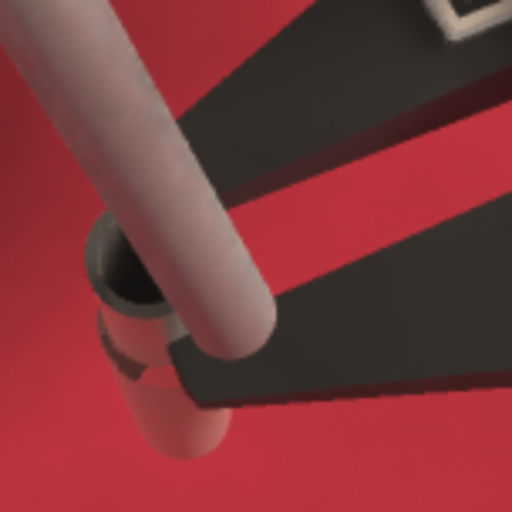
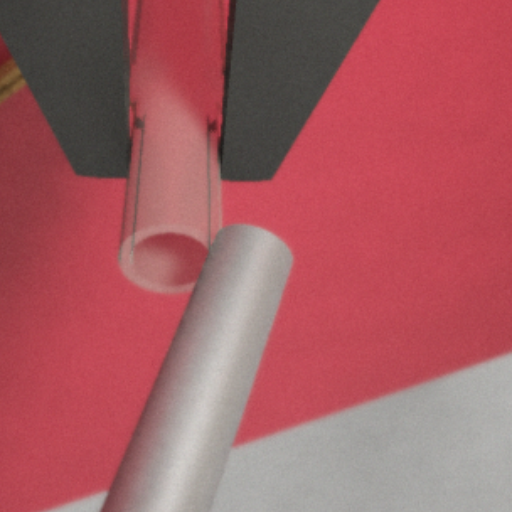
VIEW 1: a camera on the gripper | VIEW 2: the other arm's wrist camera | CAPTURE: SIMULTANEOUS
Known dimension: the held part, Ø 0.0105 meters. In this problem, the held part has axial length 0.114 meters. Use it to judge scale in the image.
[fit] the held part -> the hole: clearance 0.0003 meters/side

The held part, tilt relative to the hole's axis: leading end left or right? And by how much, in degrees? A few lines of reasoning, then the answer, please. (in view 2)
Leading end at (253, 250)
30 mm back along its center line: (169, 475)
If it were straight, that would be at (268, 478)
The difference has a component of 99.4 px left
At about 9.83 px/mm, that's 99.4 / 9.83 = 10.1 mm
Its back end leans asin(10.1 / 30) = 20° that way, so its leading end points right
Answer: Right, 20°
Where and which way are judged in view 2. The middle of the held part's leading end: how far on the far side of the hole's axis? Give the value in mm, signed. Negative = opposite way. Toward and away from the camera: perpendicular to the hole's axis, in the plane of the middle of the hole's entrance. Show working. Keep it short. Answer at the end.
View 2: leading end at (253, 250), hole at (170, 260)
View 1: leading end at (231, 315), hole at (143, 257)
Let g be the gap along the axis, d the offset away from view 2's camera, and s the offset to the right in view 2
s ≈ 11.0 mm
In view 2 it looks -1.6 mm out along the axis: 0.76 g + 0.65 d - 0.04 s = -1.6
In view 1 it looks 8.2 mm across the axis (right is positive): -0.97 d + 0.23 s = 8.2
Solving: g = 3.5 mm, d = -5.8 mm
Answer: -5.8
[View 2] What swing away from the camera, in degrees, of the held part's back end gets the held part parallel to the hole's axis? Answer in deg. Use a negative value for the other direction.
-7
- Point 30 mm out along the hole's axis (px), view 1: (127, 191)
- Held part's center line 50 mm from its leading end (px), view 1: (88, 77)
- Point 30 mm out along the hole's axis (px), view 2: (162, 472)
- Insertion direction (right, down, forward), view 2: [0.01, -0.65, 0.76]
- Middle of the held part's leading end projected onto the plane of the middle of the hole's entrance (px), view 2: (252, 230)
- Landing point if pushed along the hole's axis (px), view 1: (231, 321)
